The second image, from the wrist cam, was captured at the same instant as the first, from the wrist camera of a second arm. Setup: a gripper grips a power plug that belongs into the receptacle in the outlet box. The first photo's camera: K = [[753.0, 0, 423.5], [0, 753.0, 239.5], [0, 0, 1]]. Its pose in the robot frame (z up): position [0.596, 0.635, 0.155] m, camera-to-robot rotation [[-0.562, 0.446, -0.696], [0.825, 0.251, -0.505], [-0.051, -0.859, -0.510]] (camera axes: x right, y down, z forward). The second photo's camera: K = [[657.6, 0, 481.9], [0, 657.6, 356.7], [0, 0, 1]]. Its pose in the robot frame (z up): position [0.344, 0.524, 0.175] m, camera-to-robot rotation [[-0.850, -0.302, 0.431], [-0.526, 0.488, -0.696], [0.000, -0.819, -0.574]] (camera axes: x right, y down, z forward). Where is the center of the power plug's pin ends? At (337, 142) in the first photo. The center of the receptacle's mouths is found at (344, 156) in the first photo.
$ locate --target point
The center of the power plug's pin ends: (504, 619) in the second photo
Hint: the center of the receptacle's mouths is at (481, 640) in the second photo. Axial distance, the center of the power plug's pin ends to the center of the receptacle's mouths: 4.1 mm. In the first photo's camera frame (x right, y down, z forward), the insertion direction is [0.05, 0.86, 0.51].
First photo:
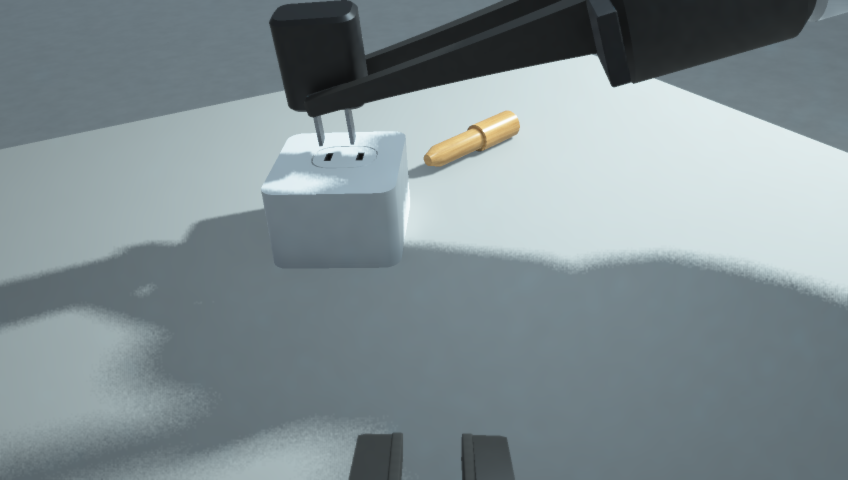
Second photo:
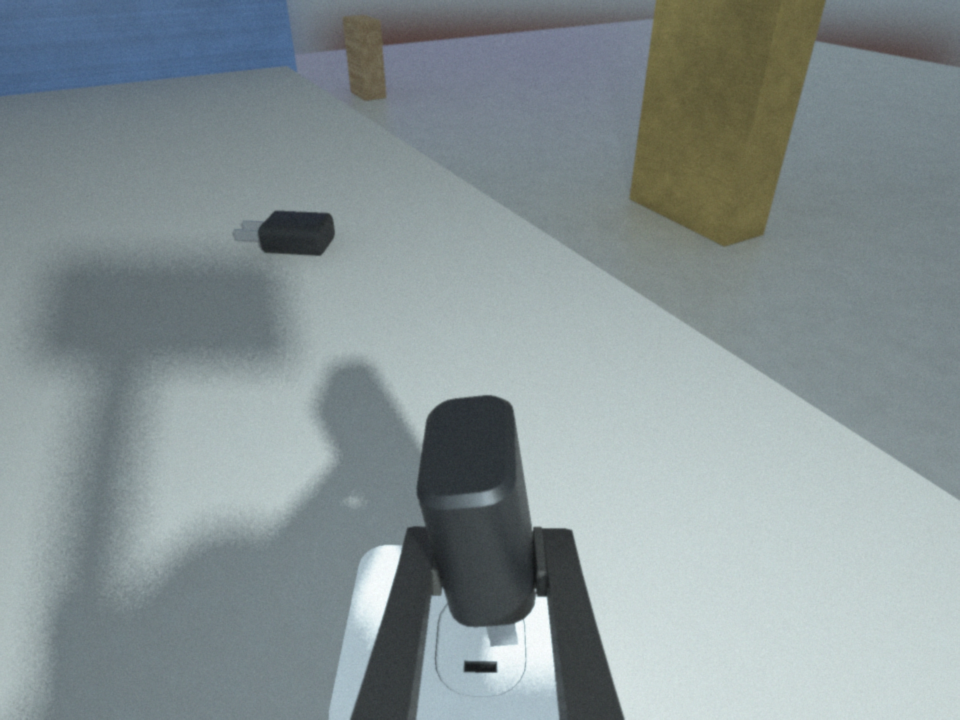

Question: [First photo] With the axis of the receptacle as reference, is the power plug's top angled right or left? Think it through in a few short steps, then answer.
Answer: Leading end at (337, 142)
50 mm back along its center line: (315, 23)
If it were straight, that would be at (323, 16)
The difference has a component of 8.3 px left
At about 2.76 px/mm, that's 8.3 / 2.76 = 3.0 mm
Its top leans asin(3.0 / 50) = 3° that way, so its leading end points right
Answer: left

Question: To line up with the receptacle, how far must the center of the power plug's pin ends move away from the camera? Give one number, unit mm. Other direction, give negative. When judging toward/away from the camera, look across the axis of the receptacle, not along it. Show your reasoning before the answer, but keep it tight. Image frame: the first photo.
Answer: The first photo: leading end at (337, 142), receptacle at (344, 156)
The second photo: leading end at (504, 619), receptacle at (481, 640)
Let g be the gap along the axis, d the offset away from the first photo's camera, and s the offset to the right in the first photo
s ≈ -1.9 mm
In the first photo it looks 6.1 mm out along the axis: 0.91 g + 0.4 d = 6.1
In the second photo it looks 5.5 mm across the axis (right is positive): 0.98 d + 0.18 s = 5.5
Solving: g = 4.1 mm, d = 6.0 mm
Answer: -6.0

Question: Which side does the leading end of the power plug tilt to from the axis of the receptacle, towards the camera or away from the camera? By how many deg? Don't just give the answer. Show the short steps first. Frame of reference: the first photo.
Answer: Leading end at (337, 142)
50 mm back along its center line: (315, 23)
If it were straight, that would be at (323, 16)
The difference has a component of 4.8 px towards the camera
At about 0.69 px/mm, that's 4.8 / 0.69 = 7.0 mm
Its top leans asin(7.0 / 50) = 8° that way, so its leading end points away from the camera
Answer: 8° away

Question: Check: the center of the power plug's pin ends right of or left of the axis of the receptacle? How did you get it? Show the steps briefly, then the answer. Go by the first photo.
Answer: Leading end at (337, 142), receptacle at (344, 156)
Gap along the axis ≈ 4.1 mm
Pushed straight in, it lands at (338, 151)
Its miss has a component of 4.8 px left
Scale that way ≈ 2.5 px/mm
Offset = 4.8 / 2.5 = 1.9 mm
Answer: left
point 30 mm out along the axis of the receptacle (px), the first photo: (336, 84)
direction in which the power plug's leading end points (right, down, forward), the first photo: [0.09, 0.77, 0.63]
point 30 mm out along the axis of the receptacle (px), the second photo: (480, 558)
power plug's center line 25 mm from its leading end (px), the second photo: (489, 547)
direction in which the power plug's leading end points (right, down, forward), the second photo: [0.15, 0.83, 0.54]
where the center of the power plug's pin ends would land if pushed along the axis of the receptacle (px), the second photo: (504, 629)

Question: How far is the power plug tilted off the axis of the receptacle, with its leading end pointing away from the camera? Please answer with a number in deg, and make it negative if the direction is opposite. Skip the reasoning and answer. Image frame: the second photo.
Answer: -2
